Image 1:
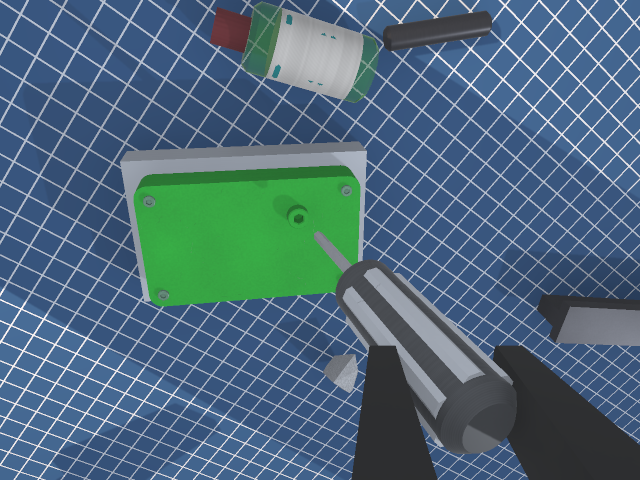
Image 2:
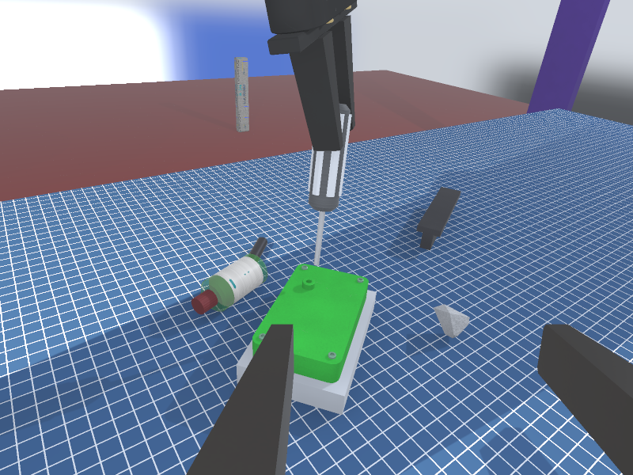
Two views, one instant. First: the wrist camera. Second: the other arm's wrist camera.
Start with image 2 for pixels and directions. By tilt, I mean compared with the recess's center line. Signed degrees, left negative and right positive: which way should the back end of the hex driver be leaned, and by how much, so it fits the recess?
-2.3°
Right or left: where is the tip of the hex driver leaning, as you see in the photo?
left
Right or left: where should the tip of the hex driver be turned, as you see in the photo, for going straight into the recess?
right
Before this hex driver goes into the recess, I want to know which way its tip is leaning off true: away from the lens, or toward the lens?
Toward the lens
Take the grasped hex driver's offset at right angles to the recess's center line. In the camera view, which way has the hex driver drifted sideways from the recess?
To the right
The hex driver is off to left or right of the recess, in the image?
Right
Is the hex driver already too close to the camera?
No
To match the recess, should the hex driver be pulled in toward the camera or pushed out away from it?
Pulled in
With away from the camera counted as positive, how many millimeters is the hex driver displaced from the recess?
4.8 mm
